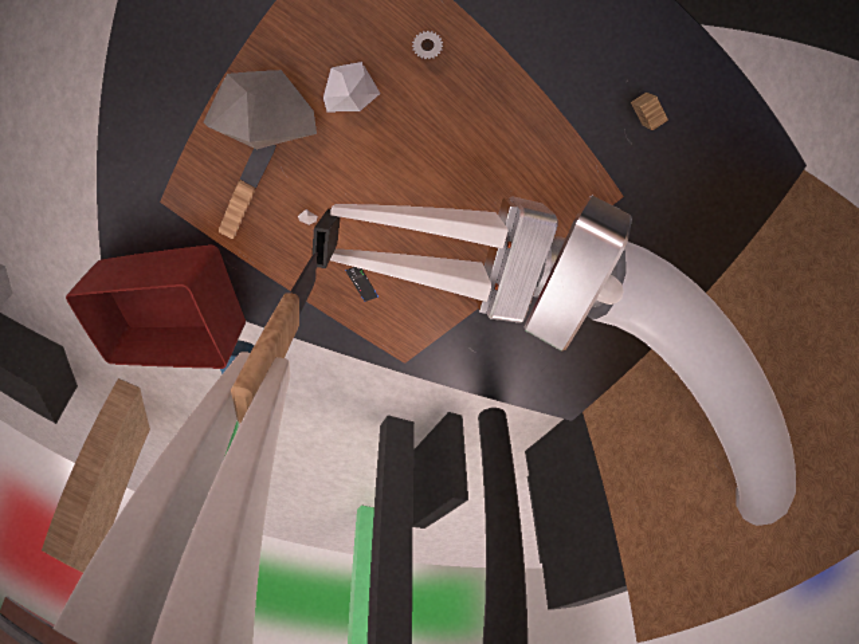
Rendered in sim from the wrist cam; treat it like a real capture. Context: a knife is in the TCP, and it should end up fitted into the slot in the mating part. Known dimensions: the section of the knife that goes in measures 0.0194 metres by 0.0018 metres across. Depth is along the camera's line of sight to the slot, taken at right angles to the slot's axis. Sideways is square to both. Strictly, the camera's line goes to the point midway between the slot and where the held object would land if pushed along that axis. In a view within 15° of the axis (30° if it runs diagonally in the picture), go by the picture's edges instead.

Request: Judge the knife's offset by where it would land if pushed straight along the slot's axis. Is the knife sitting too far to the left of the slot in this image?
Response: No

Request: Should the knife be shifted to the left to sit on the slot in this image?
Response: Yes
